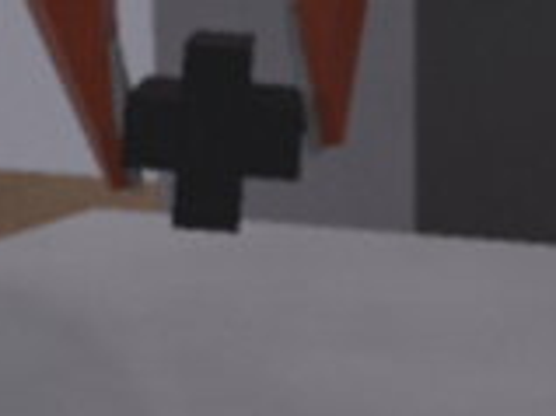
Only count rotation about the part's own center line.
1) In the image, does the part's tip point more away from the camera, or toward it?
Toward
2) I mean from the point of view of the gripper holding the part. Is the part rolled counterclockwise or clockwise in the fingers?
Counterclockwise
